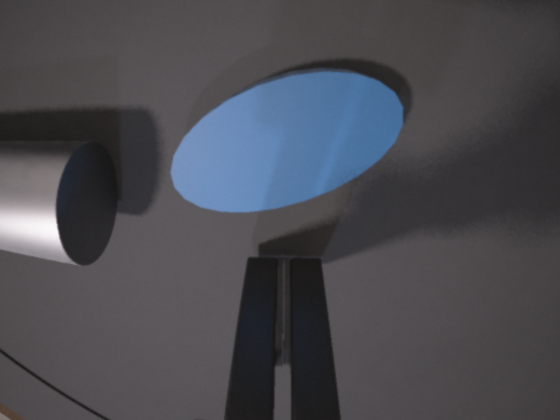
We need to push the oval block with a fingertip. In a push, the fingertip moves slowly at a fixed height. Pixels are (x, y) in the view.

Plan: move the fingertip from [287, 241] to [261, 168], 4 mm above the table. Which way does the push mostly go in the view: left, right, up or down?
up

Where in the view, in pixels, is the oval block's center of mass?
[283, 139]

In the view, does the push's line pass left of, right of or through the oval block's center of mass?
Left of it

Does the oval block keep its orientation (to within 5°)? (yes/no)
no
